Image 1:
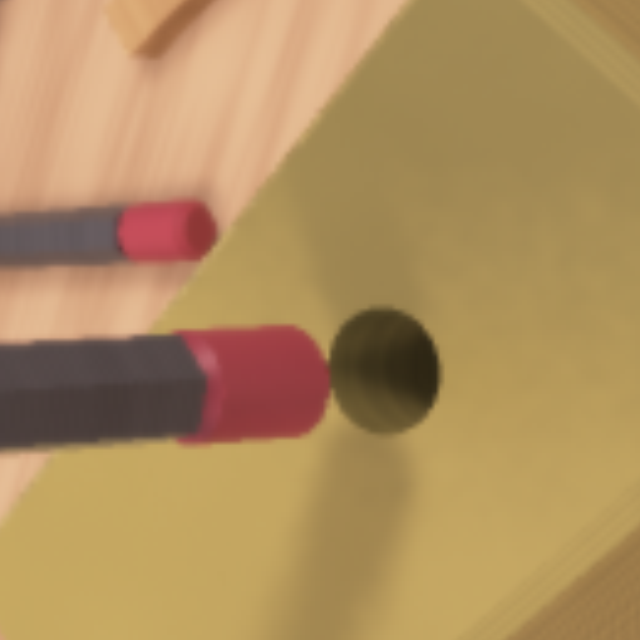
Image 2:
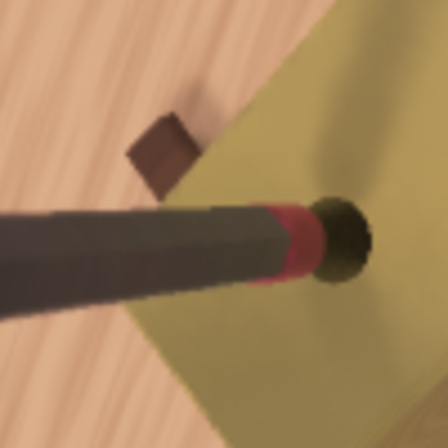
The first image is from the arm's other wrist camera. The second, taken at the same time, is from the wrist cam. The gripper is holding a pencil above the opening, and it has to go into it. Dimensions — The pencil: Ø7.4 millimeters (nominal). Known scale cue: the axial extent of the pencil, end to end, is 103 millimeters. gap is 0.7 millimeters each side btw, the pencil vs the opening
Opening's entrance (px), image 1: (382, 371)
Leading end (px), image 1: (300, 380)
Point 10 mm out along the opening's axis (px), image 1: (283, 376)
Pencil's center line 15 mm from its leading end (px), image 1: (108, 392)
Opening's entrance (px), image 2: (332, 240)
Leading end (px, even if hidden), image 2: (291, 241)
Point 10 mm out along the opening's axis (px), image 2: (283, 245)
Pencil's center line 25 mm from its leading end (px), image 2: (189, 250)
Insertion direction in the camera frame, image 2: [0.53, 0.01, 0.85]
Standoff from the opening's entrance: 8.3 mm
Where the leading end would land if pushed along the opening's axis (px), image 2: (332, 236)
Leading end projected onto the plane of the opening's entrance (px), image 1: (382, 376)
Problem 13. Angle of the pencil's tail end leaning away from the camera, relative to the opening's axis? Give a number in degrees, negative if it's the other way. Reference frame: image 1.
10
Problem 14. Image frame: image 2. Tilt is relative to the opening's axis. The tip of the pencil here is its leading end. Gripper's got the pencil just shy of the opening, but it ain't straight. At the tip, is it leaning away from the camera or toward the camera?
Away
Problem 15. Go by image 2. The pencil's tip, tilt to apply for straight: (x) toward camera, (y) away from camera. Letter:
x
